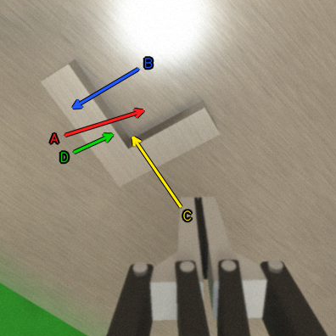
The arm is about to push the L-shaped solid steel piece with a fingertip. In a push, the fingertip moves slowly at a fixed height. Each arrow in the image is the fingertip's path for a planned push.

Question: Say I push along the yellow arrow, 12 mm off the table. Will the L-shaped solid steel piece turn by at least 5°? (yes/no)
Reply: no
